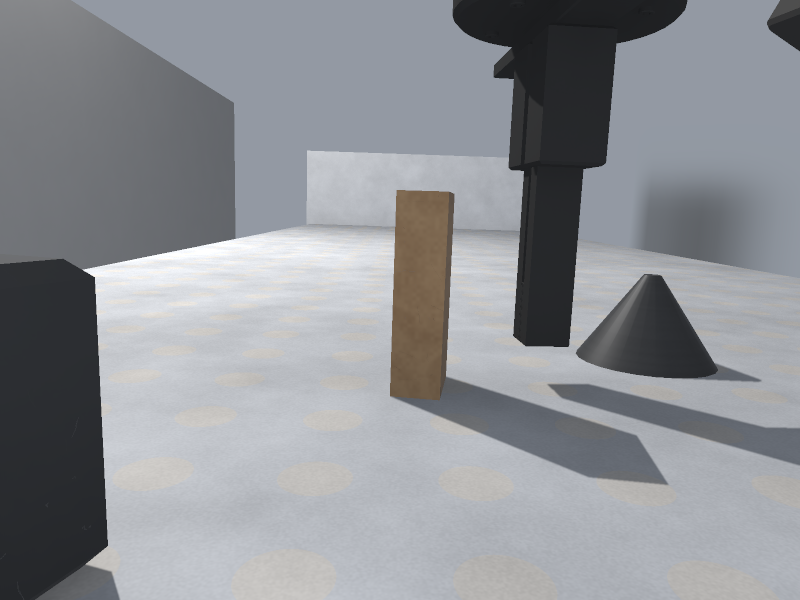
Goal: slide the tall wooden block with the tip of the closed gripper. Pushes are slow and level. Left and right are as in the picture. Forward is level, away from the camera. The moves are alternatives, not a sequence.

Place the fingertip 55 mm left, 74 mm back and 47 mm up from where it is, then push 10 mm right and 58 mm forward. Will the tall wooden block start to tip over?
Yes

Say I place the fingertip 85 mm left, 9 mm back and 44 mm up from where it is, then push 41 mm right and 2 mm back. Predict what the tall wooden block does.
It starts to tip over.
